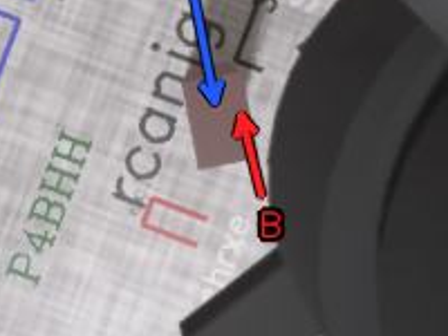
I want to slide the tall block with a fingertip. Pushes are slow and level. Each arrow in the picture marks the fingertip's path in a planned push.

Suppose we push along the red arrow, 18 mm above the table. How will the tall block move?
It slides, and turns counterclockwise by about 10° (seen from above).
